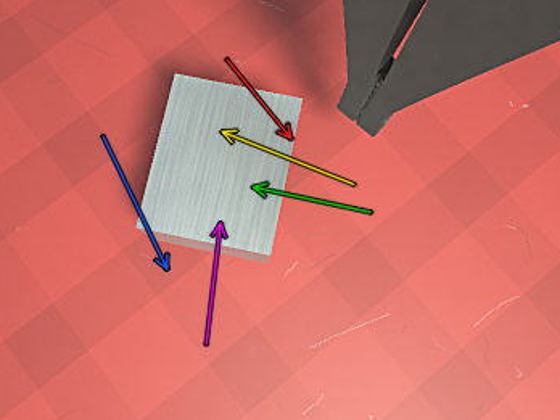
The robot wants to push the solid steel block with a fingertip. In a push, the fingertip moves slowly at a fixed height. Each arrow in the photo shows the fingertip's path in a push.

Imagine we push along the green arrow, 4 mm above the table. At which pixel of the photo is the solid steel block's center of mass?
(223, 173)

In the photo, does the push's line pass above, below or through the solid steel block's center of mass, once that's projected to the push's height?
Through it

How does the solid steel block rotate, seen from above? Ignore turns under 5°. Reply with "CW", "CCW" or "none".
none
